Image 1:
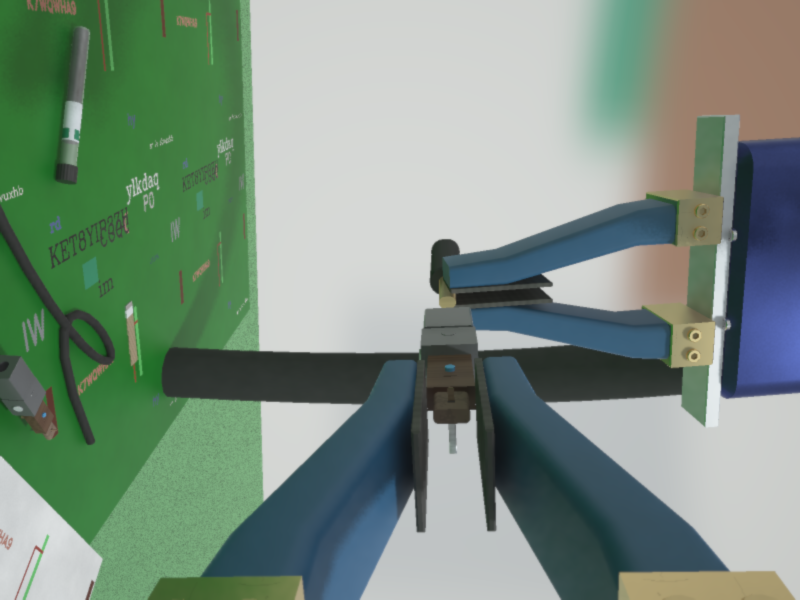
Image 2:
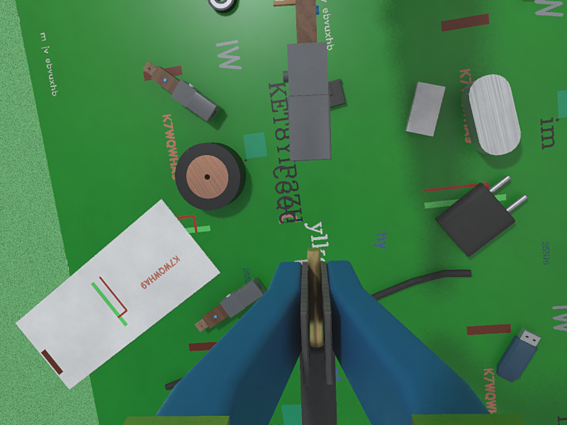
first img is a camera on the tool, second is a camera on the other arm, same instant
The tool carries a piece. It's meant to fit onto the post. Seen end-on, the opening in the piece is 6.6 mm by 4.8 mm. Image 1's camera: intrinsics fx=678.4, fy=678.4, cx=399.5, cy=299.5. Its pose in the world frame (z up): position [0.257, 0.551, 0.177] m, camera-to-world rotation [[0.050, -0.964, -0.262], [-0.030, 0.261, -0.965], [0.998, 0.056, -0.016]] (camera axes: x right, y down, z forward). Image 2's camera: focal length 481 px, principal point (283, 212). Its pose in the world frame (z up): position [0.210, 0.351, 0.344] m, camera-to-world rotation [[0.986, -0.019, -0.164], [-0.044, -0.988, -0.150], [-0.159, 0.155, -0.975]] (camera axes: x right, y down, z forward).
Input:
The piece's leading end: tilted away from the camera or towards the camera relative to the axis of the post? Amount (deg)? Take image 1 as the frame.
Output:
0°
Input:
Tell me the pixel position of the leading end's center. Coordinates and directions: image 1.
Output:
(448, 326)
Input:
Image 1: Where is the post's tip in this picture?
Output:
(447, 302)
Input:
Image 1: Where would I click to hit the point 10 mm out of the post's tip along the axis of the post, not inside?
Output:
(447, 310)
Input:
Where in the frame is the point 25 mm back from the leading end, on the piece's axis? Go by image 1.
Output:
(449, 353)
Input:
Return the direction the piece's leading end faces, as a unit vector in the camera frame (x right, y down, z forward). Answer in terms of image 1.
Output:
[0.06, -0.26, 0.96]
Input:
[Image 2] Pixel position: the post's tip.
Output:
(313, 249)
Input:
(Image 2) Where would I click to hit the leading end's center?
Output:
(310, 160)
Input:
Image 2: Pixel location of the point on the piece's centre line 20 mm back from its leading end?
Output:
(308, 96)
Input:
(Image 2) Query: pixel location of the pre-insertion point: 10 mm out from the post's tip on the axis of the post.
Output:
(312, 219)
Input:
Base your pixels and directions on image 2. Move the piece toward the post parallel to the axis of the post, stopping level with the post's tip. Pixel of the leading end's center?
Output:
(313, 249)
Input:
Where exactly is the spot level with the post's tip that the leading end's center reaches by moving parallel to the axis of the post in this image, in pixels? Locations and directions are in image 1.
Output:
(447, 302)
